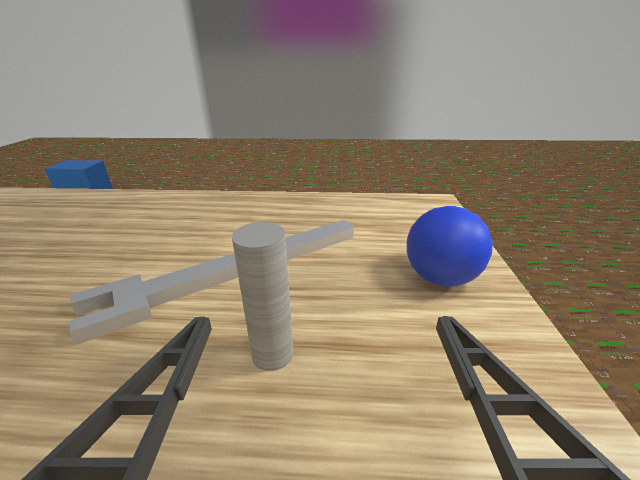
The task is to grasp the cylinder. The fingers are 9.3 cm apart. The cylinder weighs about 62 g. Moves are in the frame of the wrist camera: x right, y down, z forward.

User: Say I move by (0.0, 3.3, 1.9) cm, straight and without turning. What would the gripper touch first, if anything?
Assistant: Nothing

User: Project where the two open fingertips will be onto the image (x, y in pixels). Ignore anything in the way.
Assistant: (225, 382) and (422, 382)

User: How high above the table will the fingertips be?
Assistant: 5.3 cm

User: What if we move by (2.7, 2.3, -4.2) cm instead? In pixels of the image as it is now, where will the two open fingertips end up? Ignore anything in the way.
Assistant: (257, 439) and (588, 440)

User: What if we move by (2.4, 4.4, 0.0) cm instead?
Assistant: (268, 430) and (494, 430)
